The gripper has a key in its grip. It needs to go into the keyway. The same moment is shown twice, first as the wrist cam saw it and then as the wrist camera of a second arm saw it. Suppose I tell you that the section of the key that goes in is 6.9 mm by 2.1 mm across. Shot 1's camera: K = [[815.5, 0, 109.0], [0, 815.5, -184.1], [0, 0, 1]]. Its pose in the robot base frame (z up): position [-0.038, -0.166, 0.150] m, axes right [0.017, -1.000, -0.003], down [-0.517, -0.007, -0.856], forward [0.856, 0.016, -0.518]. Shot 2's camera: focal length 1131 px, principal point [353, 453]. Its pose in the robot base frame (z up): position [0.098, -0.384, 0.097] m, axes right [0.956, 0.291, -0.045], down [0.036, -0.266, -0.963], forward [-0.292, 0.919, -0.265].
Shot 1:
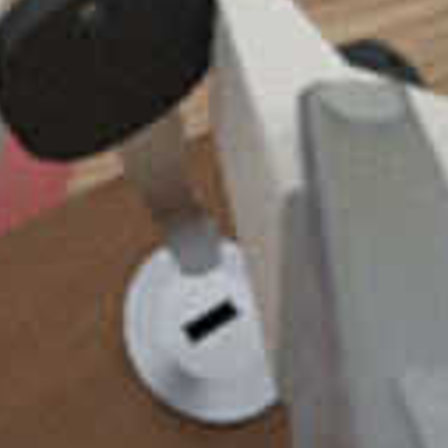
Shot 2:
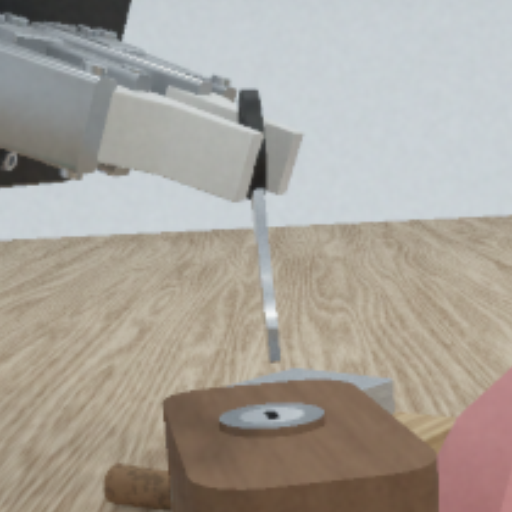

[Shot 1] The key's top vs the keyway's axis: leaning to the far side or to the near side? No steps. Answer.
Near side

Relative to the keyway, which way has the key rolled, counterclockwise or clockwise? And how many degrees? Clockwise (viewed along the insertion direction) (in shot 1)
Clockwise, 3°

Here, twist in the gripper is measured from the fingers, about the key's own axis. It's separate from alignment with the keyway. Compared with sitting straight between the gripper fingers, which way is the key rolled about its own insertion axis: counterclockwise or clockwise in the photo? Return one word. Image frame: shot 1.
counterclockwise

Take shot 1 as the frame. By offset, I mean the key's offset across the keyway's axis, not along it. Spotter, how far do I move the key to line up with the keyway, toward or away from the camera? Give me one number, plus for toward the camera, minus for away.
+1 mm

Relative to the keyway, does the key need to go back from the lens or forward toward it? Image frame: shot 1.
Forward toward the lens, 1 mm.

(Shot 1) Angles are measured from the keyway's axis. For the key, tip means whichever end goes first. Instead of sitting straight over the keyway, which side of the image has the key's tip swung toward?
Right

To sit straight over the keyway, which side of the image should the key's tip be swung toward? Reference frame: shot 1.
Left

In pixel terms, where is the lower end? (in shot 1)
[209, 262]

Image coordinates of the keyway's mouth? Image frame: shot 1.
[211, 321]

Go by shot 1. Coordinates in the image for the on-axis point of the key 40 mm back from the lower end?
[120, 75]

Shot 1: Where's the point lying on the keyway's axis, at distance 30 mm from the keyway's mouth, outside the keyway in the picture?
[229, 166]

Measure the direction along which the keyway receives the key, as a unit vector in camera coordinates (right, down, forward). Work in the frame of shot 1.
[0.00, 0.86, 0.52]

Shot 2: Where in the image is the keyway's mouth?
[271, 415]

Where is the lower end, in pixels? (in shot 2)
[275, 361]

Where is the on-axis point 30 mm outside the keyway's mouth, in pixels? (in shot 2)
[262, 264]

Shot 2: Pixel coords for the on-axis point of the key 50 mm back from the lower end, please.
[248, 114]

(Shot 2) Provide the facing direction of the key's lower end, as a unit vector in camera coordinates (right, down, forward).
[0.11, 0.99, -0.03]

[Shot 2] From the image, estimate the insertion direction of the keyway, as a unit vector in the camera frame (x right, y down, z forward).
[0.04, 0.96, 0.26]

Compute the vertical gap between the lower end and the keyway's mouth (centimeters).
1.1 cm

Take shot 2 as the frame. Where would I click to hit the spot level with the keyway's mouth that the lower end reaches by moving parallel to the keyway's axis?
[278, 414]

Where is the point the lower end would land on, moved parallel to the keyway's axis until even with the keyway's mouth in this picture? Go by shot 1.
[204, 311]

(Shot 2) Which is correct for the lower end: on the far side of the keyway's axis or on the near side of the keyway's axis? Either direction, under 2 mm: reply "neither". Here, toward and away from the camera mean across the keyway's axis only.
neither
